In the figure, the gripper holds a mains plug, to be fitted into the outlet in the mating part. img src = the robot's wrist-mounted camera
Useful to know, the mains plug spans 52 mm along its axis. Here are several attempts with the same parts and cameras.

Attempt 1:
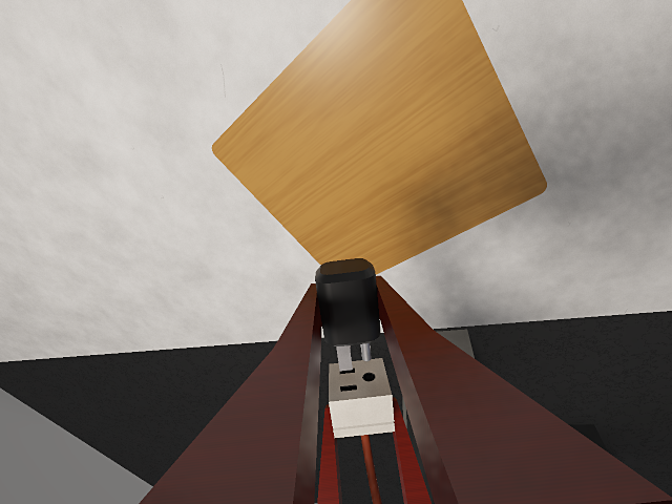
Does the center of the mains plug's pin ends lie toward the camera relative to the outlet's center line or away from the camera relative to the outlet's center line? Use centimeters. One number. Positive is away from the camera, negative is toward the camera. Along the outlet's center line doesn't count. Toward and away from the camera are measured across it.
0.0
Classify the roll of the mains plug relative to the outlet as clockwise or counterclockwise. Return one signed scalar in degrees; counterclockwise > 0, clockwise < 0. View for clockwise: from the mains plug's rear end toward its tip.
0
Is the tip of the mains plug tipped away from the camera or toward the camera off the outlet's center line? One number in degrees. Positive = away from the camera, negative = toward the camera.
0
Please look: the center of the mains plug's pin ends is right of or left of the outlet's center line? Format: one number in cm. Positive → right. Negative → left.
0.0
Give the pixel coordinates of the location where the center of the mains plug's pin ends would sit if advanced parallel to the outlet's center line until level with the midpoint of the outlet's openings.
(357, 378)

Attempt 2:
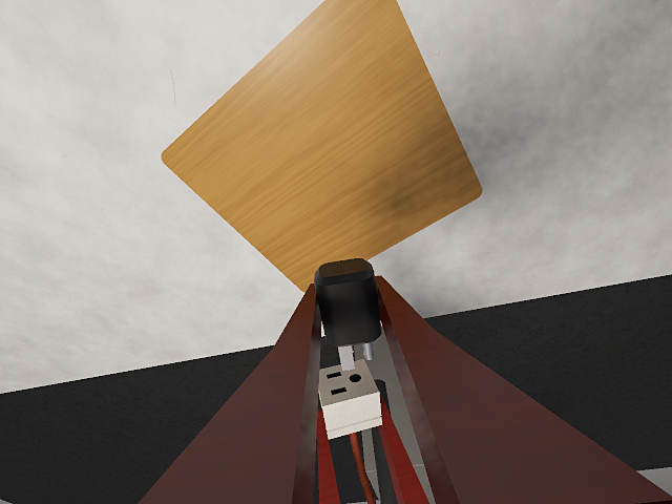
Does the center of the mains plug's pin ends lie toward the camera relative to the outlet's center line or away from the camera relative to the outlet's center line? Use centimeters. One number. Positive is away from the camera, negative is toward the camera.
-0.8
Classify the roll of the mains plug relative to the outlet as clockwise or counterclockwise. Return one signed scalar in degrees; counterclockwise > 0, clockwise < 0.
-11
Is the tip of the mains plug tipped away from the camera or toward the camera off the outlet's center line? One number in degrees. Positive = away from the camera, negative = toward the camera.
0
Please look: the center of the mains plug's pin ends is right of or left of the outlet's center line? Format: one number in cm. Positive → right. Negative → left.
+0.8
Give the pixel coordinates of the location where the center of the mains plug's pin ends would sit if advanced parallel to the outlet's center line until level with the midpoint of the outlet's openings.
(361, 389)

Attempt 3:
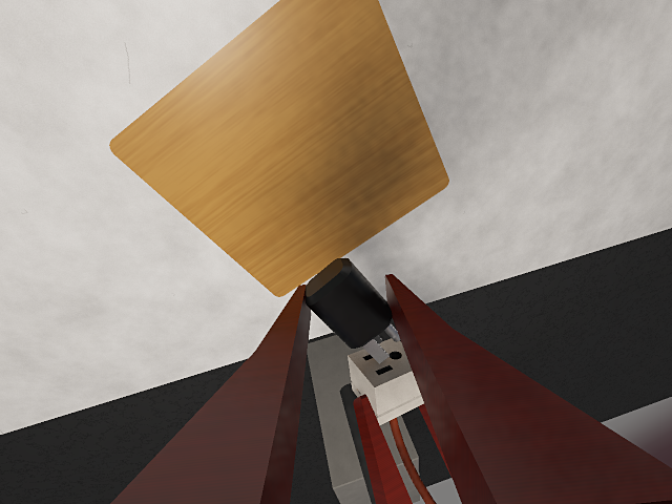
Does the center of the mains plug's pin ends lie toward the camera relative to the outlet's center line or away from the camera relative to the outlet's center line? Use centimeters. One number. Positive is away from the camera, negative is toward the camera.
+0.2
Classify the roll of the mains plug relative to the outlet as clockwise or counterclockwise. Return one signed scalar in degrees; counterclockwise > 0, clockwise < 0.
-18
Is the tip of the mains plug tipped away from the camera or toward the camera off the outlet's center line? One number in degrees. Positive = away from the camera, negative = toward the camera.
+9
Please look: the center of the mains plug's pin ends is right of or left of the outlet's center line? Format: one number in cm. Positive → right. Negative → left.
+0.2
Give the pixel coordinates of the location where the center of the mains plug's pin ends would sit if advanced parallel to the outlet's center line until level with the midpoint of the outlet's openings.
(390, 356)

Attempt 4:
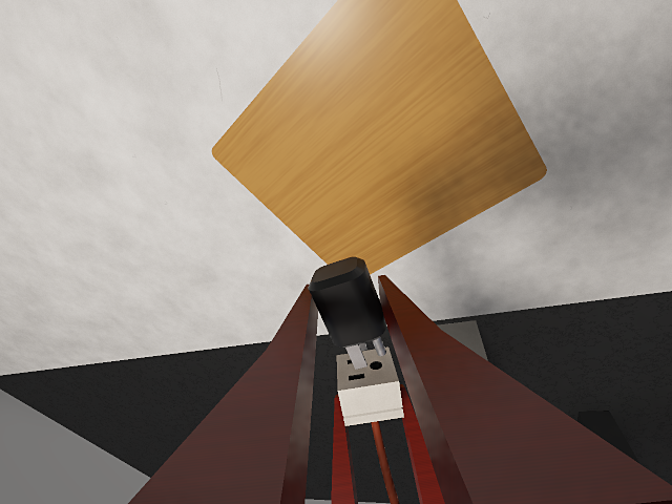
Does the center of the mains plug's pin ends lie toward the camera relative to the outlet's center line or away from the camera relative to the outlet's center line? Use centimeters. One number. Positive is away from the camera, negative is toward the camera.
-0.4
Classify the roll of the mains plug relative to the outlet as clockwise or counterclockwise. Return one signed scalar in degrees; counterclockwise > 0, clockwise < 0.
-7
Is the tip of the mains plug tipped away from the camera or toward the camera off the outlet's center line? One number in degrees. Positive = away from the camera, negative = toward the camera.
+1
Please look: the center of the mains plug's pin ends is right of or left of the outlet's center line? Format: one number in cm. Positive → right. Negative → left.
+0.4
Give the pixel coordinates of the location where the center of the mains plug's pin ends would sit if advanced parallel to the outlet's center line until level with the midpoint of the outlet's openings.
(373, 370)

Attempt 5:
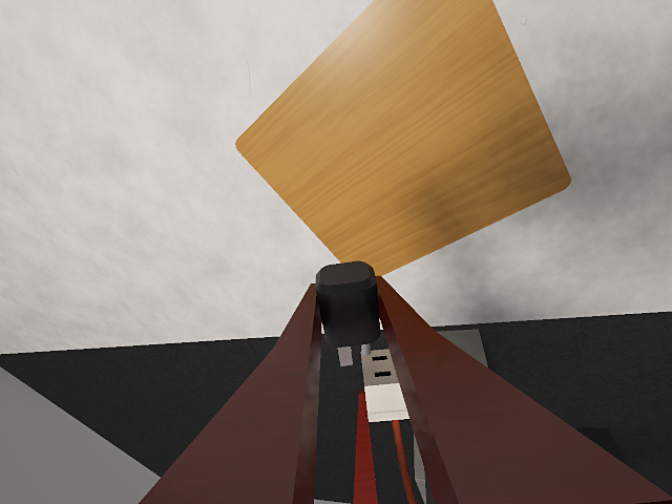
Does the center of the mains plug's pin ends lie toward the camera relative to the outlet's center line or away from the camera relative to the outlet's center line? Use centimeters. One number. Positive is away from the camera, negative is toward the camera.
0.0
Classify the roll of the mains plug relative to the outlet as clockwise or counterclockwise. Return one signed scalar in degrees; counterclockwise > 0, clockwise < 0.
+2
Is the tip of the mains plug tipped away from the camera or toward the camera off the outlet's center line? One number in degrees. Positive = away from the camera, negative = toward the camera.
+11
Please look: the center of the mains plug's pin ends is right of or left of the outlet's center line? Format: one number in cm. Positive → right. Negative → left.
-1.8
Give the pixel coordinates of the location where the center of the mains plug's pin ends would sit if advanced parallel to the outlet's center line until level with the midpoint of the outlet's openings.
(357, 366)

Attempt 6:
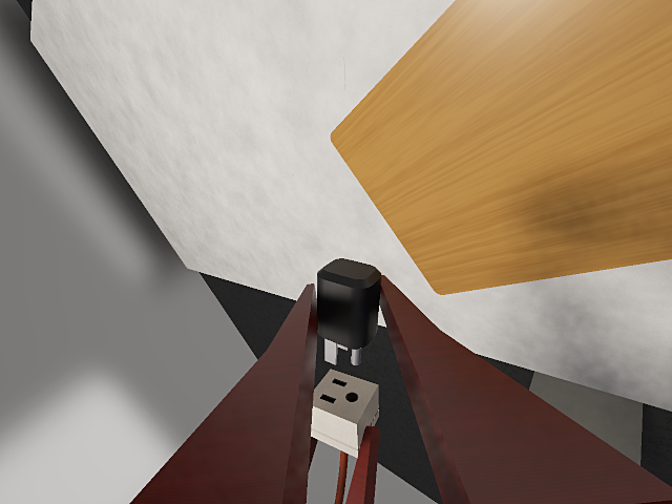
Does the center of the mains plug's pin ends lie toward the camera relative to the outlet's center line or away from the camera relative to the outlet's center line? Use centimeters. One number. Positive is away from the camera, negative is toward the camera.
+0.2
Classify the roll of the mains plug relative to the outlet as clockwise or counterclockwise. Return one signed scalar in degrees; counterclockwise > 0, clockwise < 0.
-1
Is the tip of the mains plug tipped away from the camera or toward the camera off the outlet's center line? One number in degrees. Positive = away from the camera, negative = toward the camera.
+2
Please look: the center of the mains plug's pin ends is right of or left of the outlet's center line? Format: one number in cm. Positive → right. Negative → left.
+0.3
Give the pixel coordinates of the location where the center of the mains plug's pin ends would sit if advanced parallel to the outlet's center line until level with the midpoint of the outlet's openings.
(347, 390)
